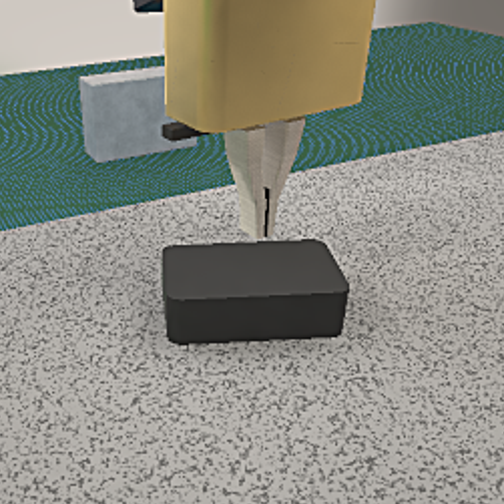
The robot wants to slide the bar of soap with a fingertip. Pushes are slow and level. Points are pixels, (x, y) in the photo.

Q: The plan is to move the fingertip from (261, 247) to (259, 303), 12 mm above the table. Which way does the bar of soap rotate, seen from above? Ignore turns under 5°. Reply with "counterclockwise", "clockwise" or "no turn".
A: clockwise
